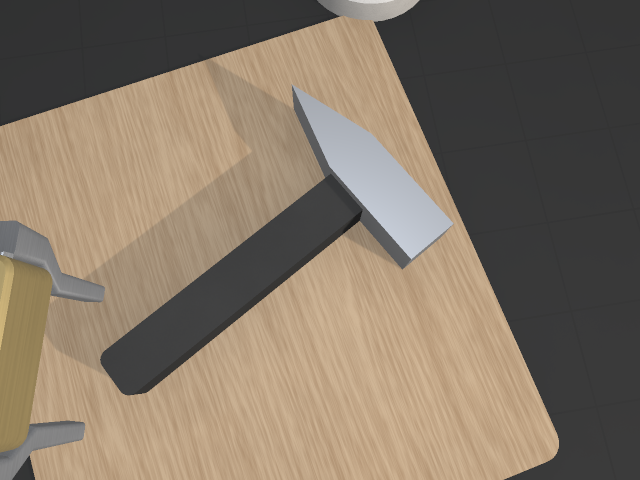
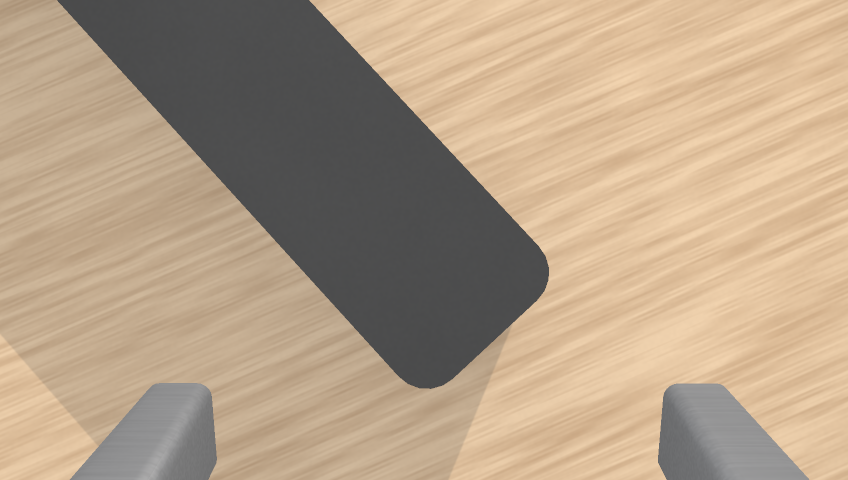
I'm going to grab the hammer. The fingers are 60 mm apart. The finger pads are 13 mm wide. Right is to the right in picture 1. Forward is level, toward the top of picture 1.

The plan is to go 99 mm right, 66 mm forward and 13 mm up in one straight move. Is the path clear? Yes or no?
Yes
